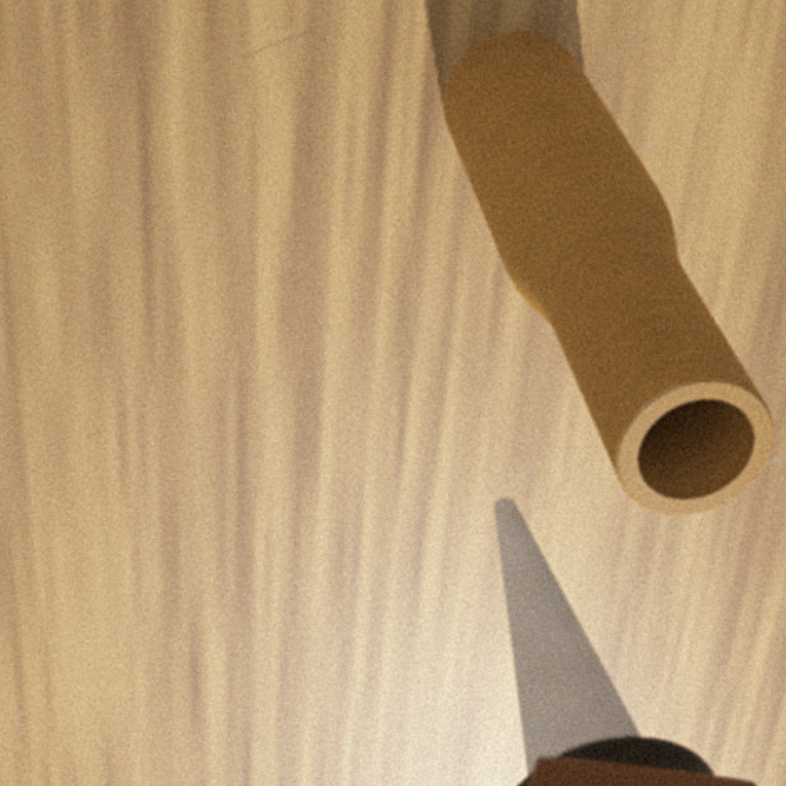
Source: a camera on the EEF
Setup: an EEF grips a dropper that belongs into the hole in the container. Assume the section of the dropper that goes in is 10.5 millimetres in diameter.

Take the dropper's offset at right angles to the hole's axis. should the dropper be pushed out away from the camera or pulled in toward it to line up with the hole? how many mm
pushed out away from the camera, 34.4 mm
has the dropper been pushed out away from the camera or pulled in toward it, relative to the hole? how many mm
pulled in toward the camera, 34.4 mm
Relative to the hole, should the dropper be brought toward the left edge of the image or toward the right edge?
It should be brought toward the right edge.
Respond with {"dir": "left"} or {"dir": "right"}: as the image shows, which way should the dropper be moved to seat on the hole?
{"dir": "right"}
